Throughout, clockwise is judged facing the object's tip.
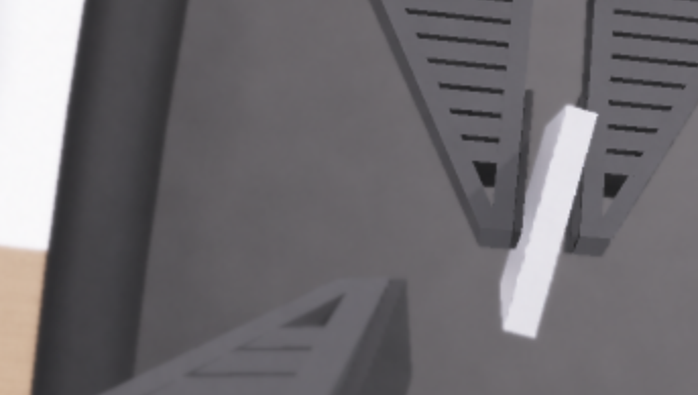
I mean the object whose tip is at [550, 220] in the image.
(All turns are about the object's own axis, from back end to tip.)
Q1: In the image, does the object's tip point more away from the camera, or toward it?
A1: Toward
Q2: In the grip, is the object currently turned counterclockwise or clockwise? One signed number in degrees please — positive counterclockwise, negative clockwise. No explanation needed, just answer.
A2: -11
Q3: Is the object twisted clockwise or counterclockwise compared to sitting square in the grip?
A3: Clockwise
